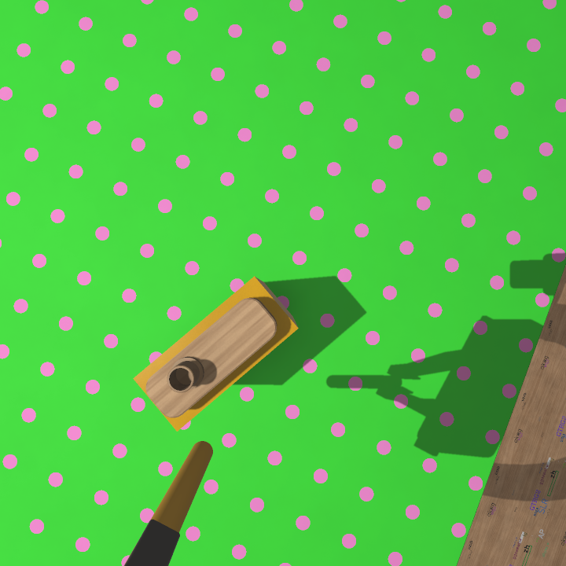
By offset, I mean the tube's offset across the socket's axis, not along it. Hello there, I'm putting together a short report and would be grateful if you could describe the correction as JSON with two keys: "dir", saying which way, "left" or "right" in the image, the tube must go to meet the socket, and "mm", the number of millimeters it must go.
{"dir": "left", "mm": 13.5}

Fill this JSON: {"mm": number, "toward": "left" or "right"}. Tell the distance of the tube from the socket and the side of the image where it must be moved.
{"mm": 13.5, "toward": "left"}

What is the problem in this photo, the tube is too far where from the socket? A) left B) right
B

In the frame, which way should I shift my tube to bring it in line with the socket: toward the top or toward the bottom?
top

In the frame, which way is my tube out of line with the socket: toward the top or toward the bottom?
bottom

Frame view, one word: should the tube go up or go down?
up
